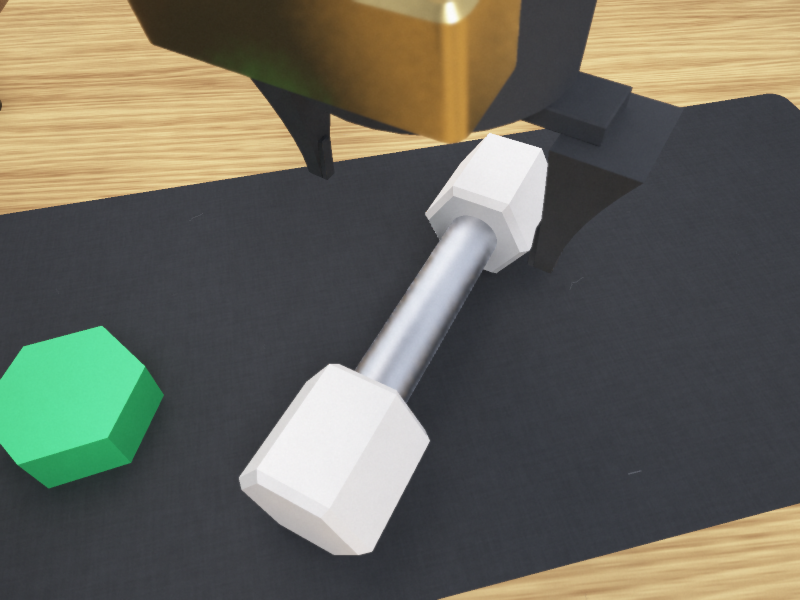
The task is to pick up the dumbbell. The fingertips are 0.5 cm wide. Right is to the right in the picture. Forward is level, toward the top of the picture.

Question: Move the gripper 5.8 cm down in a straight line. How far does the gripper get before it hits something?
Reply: All the way
